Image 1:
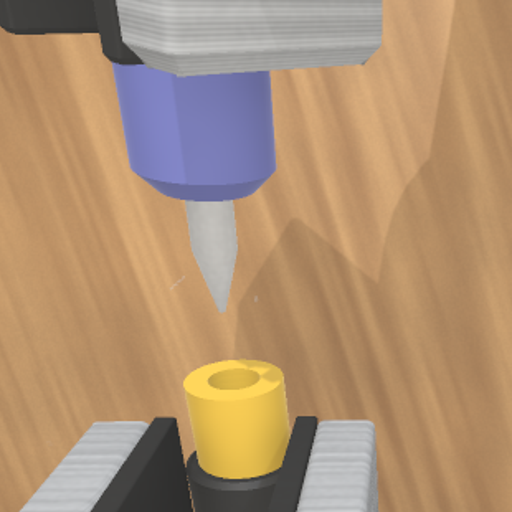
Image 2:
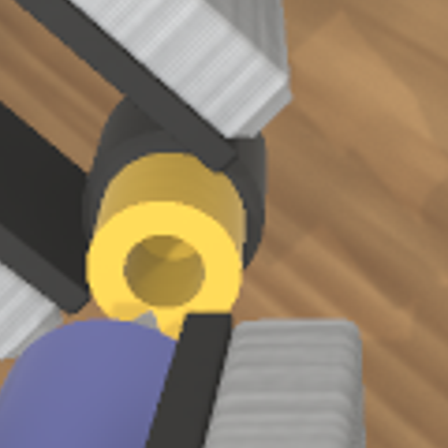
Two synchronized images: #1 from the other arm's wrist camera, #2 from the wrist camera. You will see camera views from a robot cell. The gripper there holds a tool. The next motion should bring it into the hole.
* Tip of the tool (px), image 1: (222, 311)
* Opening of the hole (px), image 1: (234, 379)
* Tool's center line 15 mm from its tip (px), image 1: (204, 162)
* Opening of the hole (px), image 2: (164, 272)
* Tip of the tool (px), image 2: (149, 315)
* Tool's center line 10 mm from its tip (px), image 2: (125, 383)
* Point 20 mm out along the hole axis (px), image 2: (142, 404)
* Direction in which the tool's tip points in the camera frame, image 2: [-0.04, -0.46, 0.89]
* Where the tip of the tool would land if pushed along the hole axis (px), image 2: (158, 266)
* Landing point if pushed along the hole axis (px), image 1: (233, 381)
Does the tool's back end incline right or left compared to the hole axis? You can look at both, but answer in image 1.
Right
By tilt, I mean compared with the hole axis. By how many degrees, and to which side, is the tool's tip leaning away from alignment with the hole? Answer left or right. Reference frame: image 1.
2 degrees, left
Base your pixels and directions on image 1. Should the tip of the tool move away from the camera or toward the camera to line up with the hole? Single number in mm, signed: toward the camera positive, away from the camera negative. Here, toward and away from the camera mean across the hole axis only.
-1
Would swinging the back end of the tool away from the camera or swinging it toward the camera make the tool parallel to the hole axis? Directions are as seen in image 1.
Away
